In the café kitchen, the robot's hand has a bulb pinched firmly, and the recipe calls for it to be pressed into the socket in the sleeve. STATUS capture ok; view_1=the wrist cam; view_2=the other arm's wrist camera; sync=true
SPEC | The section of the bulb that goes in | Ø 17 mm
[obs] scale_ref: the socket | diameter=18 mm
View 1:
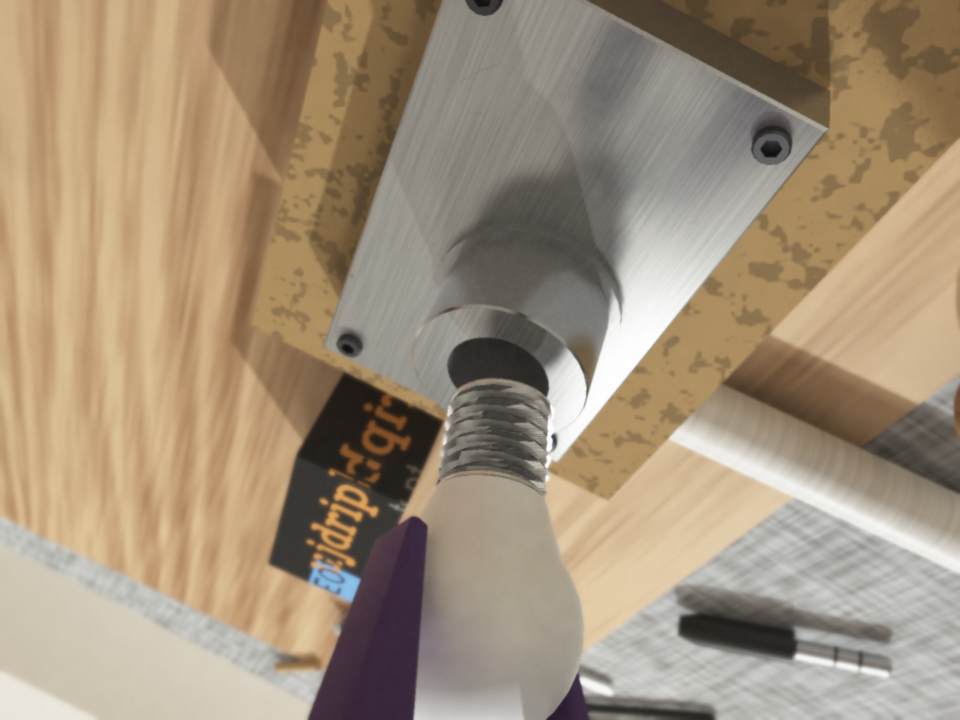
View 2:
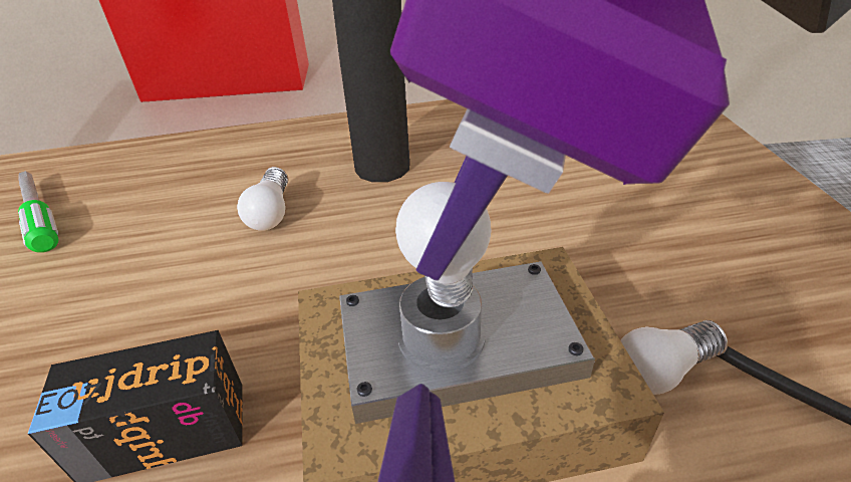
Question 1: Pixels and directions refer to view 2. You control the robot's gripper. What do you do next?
Swing the bulb's tail end 3.2° to the right and 13.8° further from the camera, pivoting on its leading end. Shift the bulb 4 mm to the left and 1 mm further from the camera. Then push it straight in.

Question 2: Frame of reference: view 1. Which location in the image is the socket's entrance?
(497, 377)

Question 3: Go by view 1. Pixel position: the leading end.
(501, 405)

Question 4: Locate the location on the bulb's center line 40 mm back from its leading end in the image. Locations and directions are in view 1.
(470, 658)

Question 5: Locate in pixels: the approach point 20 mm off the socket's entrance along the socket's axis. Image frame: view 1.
(461, 467)

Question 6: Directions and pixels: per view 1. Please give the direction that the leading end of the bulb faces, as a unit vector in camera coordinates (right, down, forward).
[0.12, -0.81, 0.57]

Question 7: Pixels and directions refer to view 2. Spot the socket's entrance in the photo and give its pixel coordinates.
(440, 301)

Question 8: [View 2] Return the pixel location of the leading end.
(450, 288)

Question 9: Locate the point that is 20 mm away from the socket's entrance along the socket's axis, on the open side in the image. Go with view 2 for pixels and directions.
(438, 262)

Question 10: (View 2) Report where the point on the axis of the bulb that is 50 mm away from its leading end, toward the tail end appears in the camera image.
(439, 199)

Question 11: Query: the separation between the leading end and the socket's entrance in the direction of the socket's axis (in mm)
8 mm

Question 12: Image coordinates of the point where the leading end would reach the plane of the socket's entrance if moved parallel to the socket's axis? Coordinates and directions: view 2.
(450, 303)

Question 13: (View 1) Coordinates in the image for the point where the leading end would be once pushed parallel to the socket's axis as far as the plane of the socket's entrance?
(515, 370)

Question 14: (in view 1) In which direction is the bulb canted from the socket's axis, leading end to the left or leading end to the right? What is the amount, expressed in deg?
left, 11.9°

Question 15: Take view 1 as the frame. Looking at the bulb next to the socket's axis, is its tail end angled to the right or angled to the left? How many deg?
right, 11.9°
